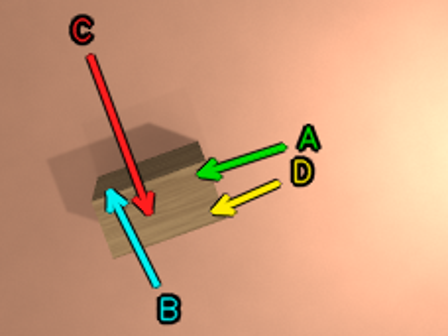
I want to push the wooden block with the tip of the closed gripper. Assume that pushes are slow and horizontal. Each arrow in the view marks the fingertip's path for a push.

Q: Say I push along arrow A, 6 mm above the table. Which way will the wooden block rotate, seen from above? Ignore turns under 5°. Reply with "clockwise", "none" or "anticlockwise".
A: none
